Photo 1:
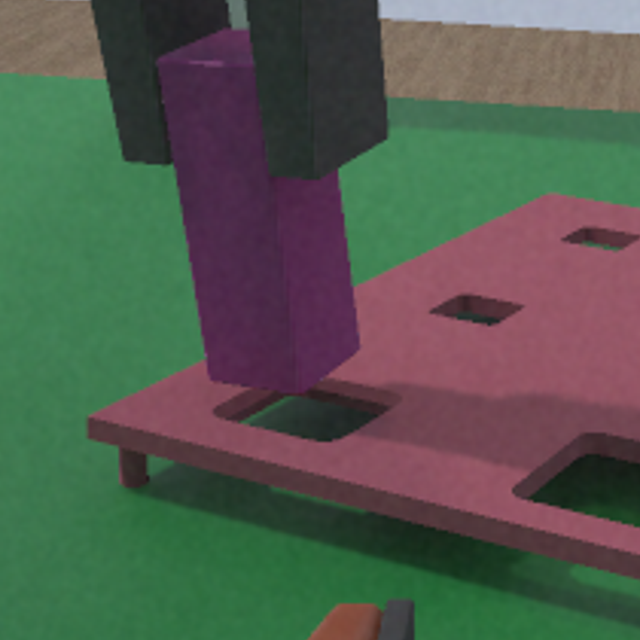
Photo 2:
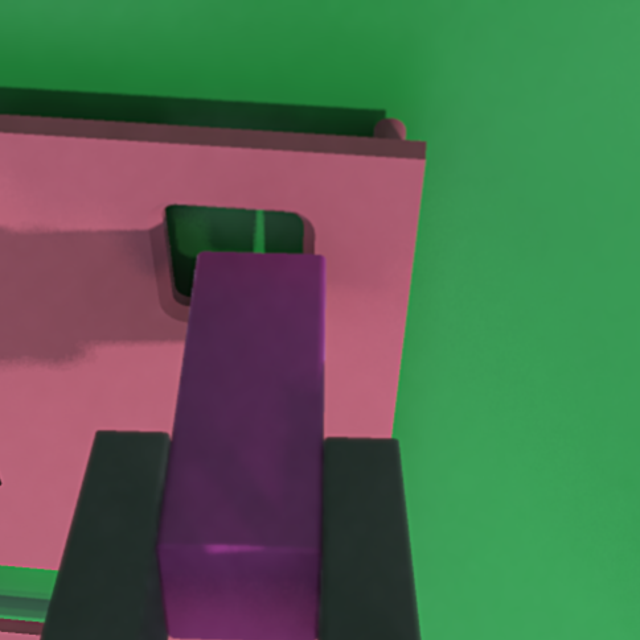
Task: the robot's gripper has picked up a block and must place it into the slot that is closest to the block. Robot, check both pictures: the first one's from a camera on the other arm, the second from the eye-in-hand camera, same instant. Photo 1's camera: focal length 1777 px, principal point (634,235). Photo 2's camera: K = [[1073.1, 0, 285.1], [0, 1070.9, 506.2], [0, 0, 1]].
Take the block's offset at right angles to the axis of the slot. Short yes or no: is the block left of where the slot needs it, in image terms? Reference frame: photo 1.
Yes
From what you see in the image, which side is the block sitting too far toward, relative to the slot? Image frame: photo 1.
The left
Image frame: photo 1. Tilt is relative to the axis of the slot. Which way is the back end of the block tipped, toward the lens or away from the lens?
Toward the lens
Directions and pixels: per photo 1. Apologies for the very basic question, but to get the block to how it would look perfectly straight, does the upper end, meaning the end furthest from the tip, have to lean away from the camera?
Yes
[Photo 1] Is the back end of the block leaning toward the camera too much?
Yes
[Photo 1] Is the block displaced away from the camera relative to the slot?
Yes
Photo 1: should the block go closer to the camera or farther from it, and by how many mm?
closer to the camera, 3.8 mm
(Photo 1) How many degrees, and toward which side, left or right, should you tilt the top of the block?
8 degrees, right
